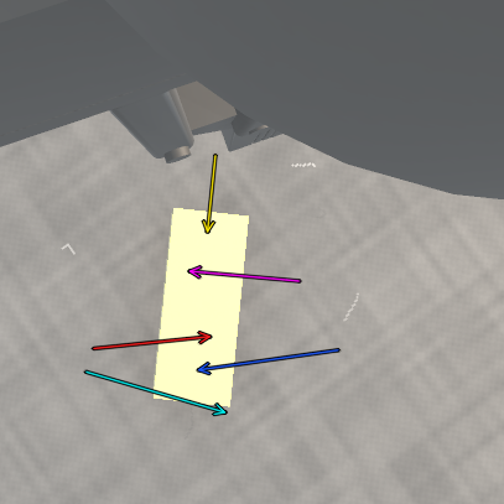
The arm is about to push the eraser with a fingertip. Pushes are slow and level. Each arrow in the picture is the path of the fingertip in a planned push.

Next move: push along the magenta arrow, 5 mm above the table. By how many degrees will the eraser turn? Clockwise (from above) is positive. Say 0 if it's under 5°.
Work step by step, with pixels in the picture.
The push goes from (299, 281) to (189, 271).
In the picture, it goes mostly left.
The center of mass is at (200, 306).
The push's line passes above the center of mass.
Pushing left, above the center of mass, turns it counterclockwise.
Answer: -41
